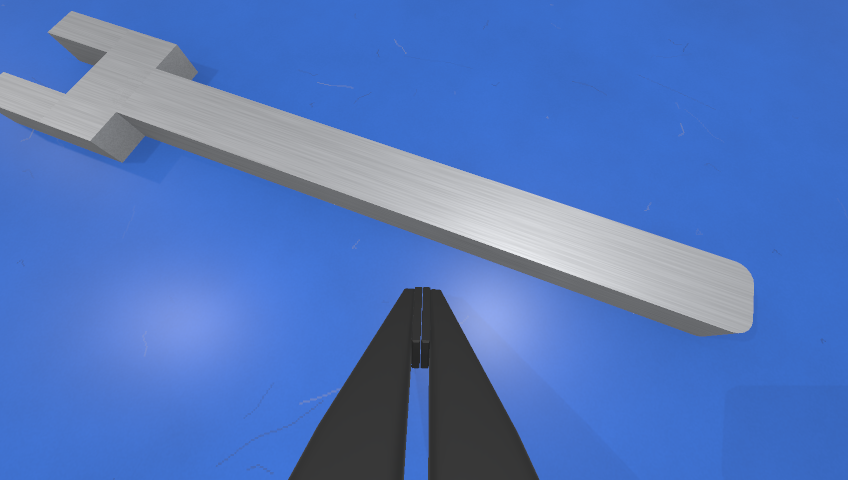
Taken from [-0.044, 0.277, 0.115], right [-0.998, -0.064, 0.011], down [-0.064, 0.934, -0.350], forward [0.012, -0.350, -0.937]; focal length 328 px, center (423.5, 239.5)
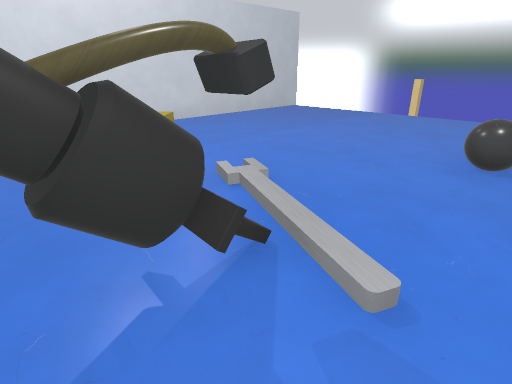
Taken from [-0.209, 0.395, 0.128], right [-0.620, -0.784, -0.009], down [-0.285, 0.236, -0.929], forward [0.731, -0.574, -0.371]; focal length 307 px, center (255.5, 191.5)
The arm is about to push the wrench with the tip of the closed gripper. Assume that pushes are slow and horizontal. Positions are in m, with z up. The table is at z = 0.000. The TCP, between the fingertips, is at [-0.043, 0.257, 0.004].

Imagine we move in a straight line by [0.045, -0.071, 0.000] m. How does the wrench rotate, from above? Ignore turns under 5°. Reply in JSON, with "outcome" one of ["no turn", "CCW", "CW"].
{"outcome": "CCW"}
